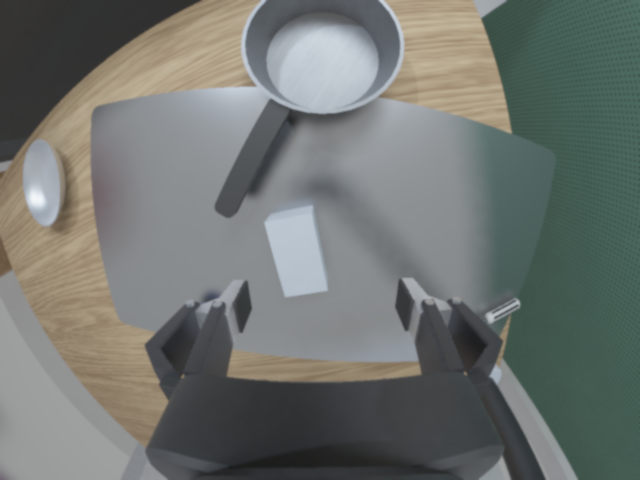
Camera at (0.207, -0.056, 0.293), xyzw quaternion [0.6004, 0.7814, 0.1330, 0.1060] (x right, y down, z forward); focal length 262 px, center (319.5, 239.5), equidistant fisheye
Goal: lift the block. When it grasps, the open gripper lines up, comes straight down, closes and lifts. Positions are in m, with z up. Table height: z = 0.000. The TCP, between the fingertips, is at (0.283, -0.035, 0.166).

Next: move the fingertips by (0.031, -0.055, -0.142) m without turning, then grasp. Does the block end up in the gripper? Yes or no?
No
